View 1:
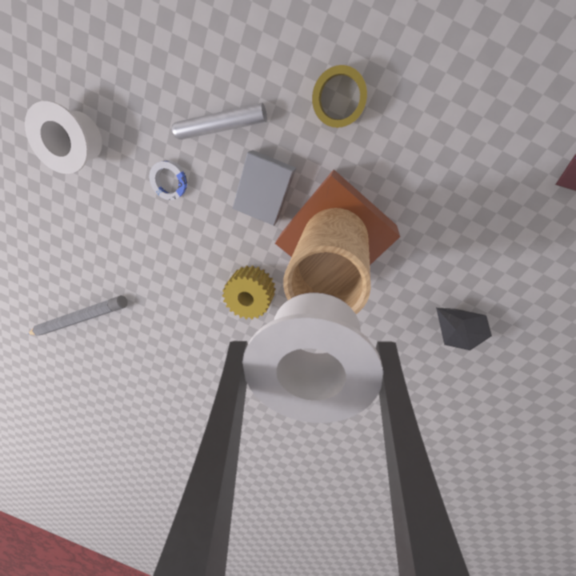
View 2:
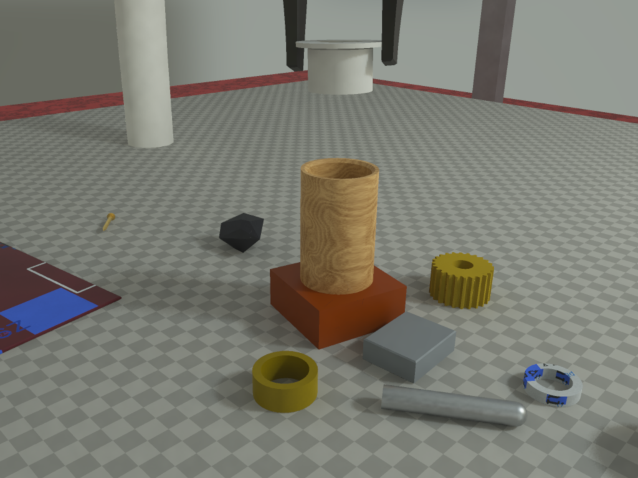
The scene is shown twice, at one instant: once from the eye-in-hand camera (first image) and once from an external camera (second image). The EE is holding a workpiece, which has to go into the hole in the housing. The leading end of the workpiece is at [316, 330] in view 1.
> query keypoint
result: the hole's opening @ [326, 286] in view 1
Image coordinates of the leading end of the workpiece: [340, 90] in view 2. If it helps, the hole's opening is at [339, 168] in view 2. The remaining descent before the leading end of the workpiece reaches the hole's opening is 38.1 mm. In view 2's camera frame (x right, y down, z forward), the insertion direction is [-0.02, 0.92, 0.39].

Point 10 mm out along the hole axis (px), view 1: [323, 297]
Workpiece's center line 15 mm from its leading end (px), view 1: [312, 360]
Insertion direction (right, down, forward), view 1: [0.19, -0.47, 0.86]
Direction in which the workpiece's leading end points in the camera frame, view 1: [0.15, -0.50, 0.85]
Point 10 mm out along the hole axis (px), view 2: [340, 148]
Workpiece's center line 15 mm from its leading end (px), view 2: [340, 56]
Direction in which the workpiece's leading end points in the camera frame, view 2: [0.01, 0.94, 0.35]
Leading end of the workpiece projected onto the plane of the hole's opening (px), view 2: [338, 169]
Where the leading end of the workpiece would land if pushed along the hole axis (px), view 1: [326, 280]

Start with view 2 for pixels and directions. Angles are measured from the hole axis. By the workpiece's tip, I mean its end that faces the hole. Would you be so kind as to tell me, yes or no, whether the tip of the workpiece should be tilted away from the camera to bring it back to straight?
Yes

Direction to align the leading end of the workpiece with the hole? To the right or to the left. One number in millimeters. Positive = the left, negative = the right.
-0.8

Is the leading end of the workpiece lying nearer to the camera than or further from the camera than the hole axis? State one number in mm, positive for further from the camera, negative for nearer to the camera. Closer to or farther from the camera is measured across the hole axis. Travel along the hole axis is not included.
-2.9
